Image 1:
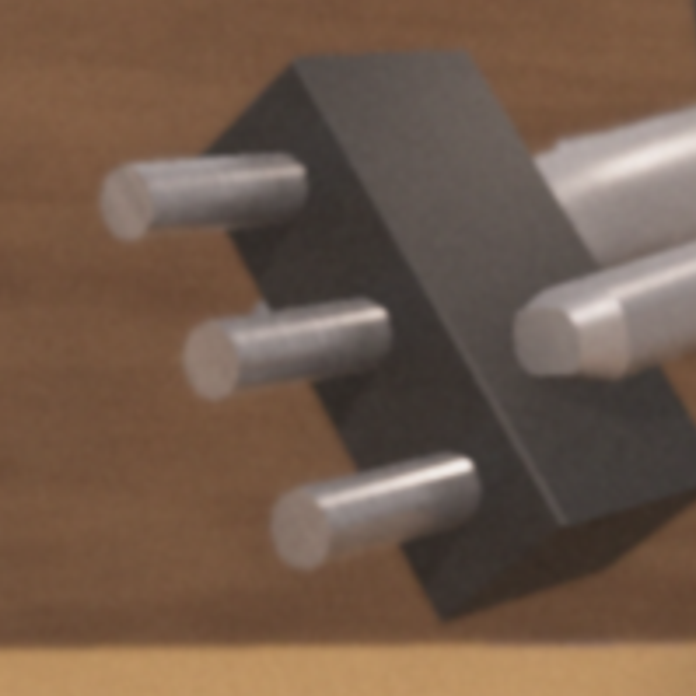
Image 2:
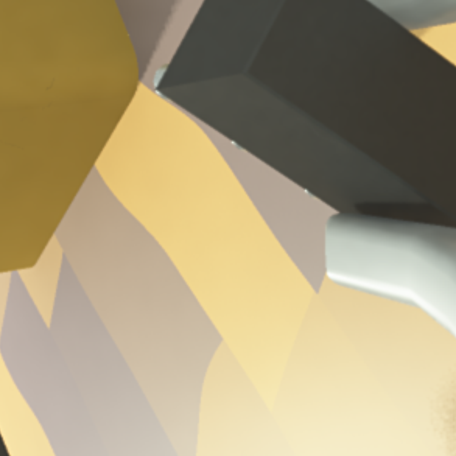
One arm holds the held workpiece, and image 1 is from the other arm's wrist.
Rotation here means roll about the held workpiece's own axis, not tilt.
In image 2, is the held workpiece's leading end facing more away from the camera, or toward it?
Away
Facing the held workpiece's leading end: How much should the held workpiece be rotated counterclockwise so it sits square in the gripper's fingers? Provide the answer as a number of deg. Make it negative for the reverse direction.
-32
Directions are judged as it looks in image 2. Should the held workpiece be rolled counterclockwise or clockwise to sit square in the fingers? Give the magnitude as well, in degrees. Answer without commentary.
Counterclockwise, 32°
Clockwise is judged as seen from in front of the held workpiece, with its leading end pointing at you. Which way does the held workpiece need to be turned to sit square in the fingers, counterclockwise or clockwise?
Clockwise
